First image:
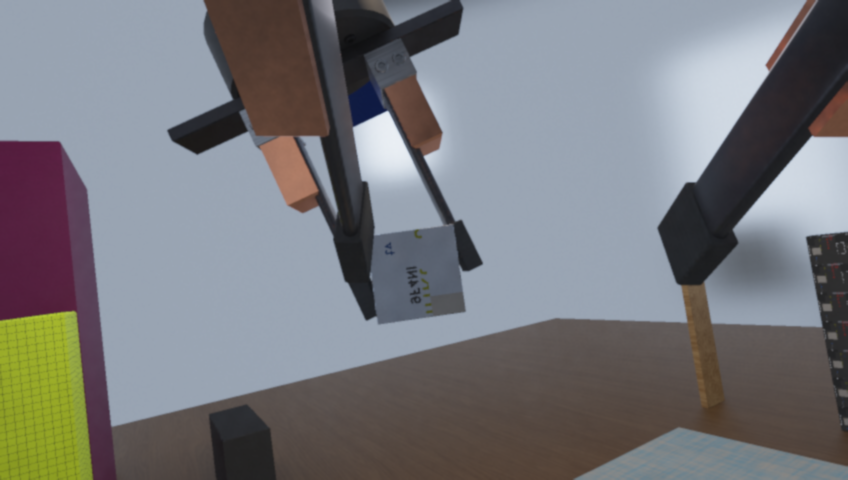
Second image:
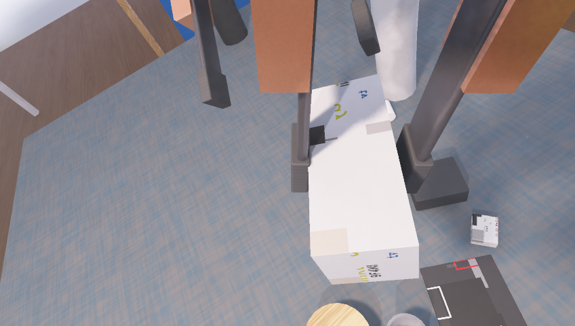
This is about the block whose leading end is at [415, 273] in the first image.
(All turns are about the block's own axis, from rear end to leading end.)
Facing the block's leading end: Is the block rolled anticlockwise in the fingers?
no
